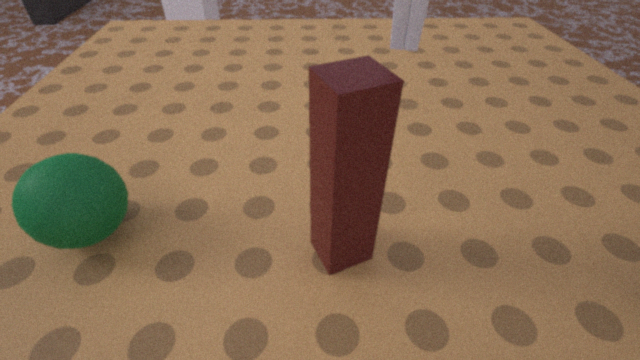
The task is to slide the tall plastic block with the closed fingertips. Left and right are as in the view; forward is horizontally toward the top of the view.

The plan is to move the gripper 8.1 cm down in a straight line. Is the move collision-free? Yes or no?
No
